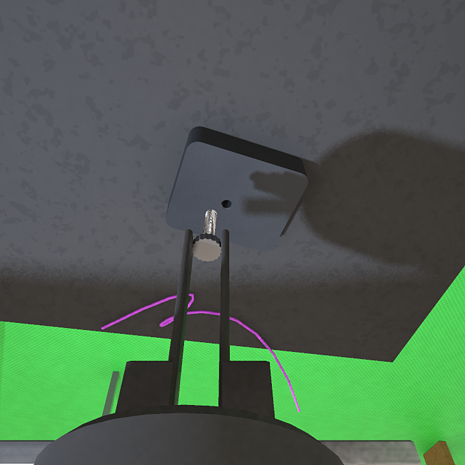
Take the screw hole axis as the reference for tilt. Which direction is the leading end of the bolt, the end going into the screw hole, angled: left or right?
right

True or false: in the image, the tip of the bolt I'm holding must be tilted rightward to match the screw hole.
False

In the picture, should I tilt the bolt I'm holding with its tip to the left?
Yes

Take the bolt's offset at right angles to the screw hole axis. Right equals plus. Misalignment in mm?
-7.6 mm

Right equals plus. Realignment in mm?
7.6 mm

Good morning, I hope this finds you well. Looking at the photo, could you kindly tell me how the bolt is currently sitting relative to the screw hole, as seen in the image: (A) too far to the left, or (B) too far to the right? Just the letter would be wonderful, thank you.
A

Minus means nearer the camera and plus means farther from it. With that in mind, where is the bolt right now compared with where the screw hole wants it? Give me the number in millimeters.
-26.0 mm

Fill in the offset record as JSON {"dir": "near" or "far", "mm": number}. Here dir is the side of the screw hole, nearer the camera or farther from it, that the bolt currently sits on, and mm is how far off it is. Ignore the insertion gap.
{"dir": "near", "mm": 26.0}

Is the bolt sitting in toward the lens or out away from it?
in
